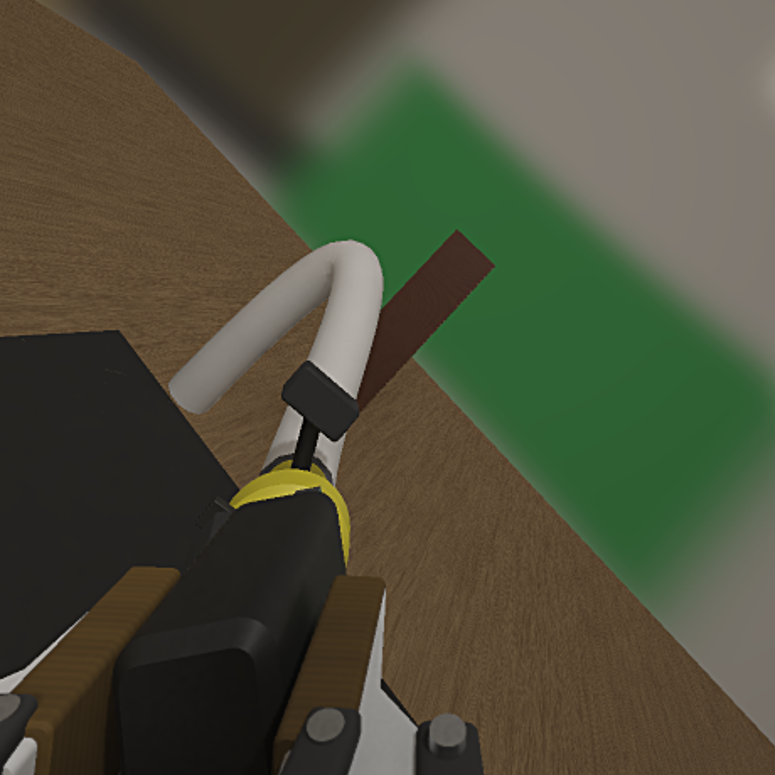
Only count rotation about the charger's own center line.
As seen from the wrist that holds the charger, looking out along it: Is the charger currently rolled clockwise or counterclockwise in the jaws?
Counterclockwise

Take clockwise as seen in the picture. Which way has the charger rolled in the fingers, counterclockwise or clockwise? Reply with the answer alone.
Counterclockwise
